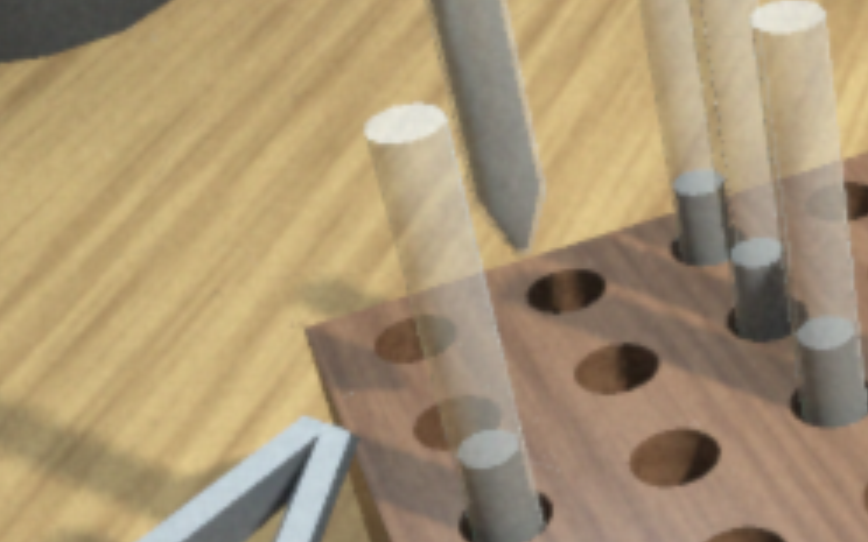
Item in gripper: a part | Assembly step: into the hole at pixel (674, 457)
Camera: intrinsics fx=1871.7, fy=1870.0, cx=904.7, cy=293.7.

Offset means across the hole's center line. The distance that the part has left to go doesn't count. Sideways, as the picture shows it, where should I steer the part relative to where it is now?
Further right
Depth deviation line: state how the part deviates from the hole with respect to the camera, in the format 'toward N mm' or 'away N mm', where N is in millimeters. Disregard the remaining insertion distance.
away 6.3 mm
